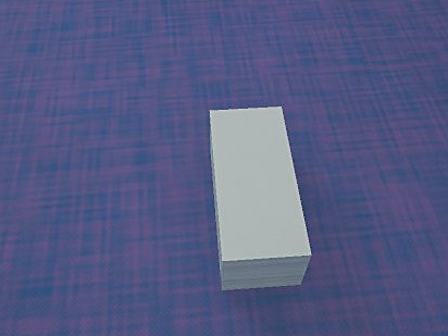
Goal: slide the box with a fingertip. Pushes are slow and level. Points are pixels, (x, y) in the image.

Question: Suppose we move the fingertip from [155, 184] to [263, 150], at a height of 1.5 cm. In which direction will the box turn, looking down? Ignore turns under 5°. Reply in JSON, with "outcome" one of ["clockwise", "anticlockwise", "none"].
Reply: {"outcome": "clockwise"}
